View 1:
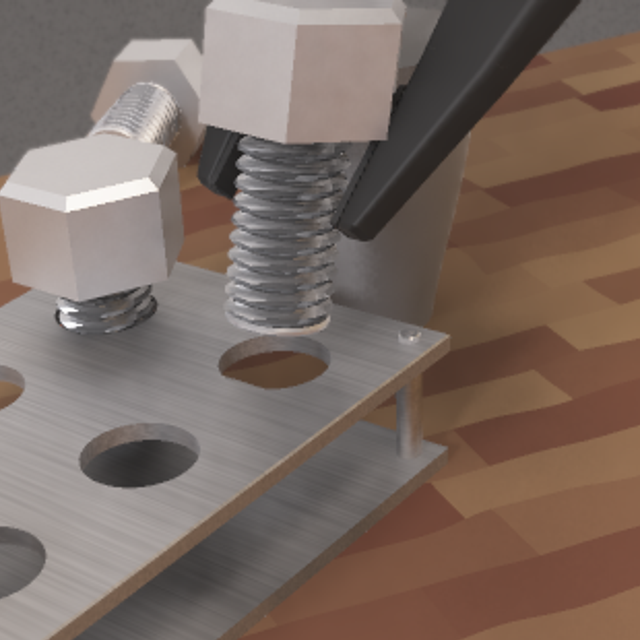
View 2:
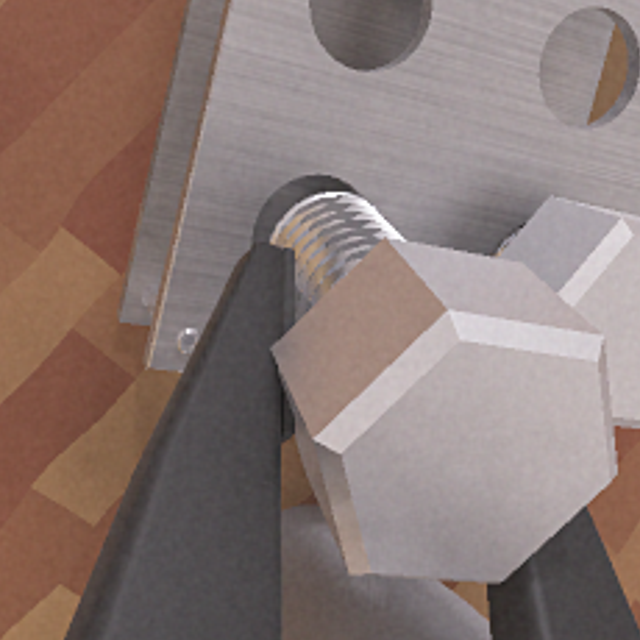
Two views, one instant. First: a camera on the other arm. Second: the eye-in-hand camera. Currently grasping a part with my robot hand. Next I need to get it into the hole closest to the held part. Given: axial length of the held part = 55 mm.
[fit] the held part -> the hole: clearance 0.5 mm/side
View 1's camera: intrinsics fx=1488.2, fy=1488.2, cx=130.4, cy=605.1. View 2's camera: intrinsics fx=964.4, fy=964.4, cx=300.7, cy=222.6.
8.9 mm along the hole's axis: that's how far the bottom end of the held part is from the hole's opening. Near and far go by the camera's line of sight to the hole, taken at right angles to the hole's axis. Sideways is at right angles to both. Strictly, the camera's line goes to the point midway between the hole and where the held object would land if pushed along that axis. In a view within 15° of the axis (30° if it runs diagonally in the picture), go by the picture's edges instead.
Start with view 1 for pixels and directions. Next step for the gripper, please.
Tilt the part's tail end 8.7° left and 7.0° closer to the camera, pivoting on its tip. Move the part 0.9 mm left and 0.8 mm farther from the camera. Then slide it straight in.
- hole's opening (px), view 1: (274, 361)
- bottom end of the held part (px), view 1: (276, 319)
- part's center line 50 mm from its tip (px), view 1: (306, 29)
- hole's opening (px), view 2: (314, 239)
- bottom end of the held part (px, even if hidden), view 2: (328, 249)
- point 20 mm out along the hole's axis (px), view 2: (364, 269)
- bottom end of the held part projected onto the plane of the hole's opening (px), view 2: (307, 237)
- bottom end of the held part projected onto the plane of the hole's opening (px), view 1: (279, 362)
